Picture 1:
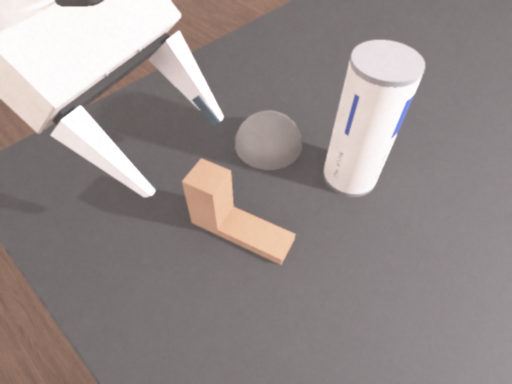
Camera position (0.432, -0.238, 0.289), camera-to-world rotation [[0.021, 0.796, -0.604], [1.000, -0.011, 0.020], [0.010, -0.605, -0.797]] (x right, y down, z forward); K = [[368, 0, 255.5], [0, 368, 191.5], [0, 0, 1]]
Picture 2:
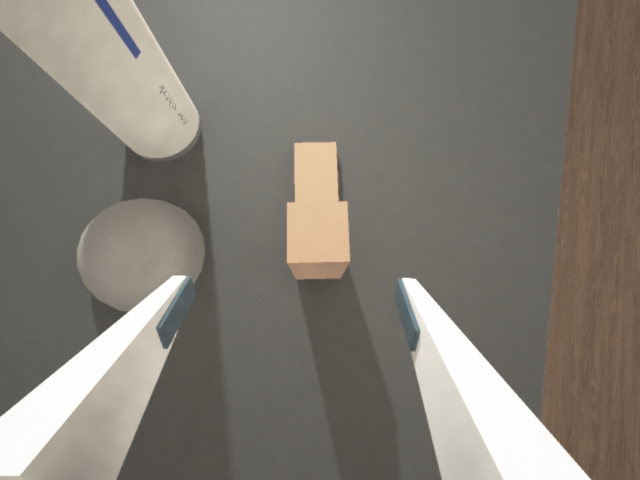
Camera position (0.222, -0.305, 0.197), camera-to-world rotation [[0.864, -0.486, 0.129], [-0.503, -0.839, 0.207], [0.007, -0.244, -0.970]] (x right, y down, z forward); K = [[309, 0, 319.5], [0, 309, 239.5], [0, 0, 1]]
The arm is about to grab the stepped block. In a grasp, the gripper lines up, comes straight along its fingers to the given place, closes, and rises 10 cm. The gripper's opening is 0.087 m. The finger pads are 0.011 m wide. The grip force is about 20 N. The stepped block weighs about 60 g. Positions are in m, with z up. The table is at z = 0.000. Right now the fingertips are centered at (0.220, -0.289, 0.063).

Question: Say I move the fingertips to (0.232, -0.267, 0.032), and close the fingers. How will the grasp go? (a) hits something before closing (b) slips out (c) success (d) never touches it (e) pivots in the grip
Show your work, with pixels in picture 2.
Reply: Open fingertips: (218, 246) and (377, 248)
Their height above the table: 0.032 m
Way in: clear.
The fingers overlap it by 0.025 m from their tips.
Width at the pads: 0.029 m
Once gripped, the pads press on it head-on.
Weight: about 60 g
Center of mass: (317, 229)
The pads can hold that.
Answer: c

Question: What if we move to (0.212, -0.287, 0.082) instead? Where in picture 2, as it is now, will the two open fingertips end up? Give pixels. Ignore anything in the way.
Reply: (151, 288) and (388, 290)

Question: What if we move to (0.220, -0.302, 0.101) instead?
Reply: (163, 311) and (450, 314)

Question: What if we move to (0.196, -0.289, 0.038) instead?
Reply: (168, 314) and (343, 316)

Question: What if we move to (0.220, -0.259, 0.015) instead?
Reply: (203, 249) and (348, 251)
